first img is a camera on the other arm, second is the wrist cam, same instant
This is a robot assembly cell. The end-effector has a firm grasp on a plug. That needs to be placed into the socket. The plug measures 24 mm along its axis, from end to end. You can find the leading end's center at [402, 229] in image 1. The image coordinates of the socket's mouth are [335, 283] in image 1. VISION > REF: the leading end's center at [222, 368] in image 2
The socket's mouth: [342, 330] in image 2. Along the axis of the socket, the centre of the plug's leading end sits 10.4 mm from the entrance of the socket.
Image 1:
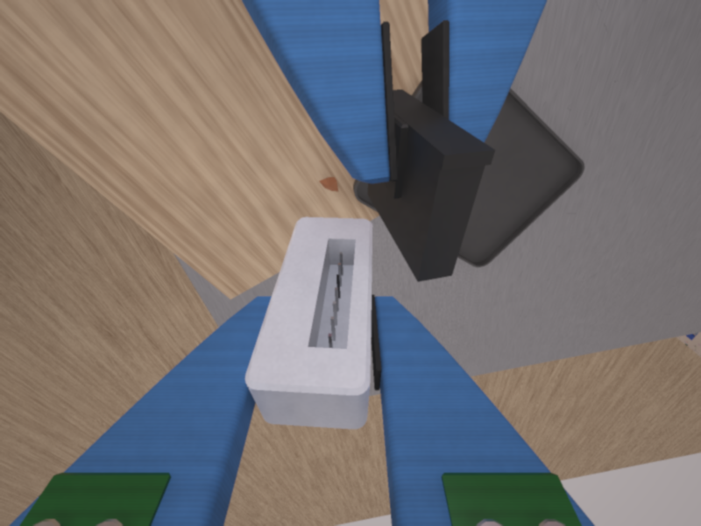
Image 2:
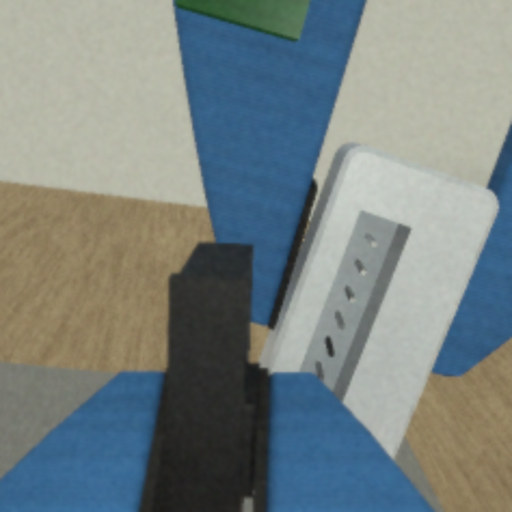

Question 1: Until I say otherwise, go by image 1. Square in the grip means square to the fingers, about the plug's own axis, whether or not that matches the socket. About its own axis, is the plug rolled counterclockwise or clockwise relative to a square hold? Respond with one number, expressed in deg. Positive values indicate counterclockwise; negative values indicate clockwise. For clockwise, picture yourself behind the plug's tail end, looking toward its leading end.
-2
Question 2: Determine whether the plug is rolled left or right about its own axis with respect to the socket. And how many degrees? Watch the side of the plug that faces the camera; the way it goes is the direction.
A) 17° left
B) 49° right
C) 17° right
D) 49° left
C
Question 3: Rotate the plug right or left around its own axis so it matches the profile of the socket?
Left
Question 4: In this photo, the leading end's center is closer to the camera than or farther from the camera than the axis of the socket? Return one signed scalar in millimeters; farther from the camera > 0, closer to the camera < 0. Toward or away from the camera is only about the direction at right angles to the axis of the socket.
7
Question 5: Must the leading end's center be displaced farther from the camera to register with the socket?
No
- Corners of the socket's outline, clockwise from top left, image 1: [328, 238], [355, 239], [346, 349], [307, 347]
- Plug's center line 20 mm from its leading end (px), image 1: [415, 135]
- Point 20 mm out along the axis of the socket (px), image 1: [331, 208]
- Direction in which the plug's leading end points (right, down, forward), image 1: [0.00, 0.75, 0.66]
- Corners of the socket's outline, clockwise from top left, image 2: [360, 209], [411, 227], [326, 443], [277, 426]
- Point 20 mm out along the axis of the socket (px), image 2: [358, 378]
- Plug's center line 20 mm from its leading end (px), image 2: [207, 435]
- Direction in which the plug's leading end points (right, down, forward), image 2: [0.02, -0.22, 0.98]
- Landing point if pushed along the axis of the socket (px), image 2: [227, 344]
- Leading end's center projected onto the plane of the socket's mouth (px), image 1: [397, 264]
